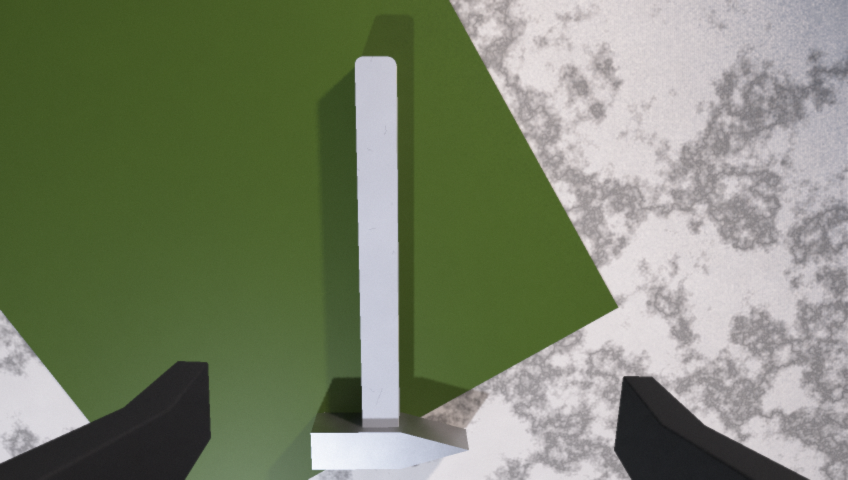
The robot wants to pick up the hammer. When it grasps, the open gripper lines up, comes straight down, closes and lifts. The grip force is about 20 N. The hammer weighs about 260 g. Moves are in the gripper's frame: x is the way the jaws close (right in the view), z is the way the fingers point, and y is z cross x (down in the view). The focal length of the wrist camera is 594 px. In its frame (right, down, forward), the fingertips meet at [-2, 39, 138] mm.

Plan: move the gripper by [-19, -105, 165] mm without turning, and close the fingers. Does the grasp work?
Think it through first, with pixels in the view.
Open fingertips: [280, 21] and [484, 31]
Their height above the table: 10 mm
Way in: clear.
Between the pads: nothing. They close 4 mm to the side of it.
Answer: No.

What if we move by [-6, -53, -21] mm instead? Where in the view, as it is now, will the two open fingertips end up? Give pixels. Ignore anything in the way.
[124, 179] and [655, 201]

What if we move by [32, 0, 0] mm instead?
[350, 405] and [754, 418]

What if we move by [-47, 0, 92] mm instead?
[167, 281] and [416, 290]

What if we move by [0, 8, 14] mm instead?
[228, 405] and [596, 416]

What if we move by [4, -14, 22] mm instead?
[249, 313] and [609, 326]

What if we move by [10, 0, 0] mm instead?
[252, 402] and [659, 415]

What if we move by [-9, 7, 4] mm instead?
[179, 418] and [574, 430]
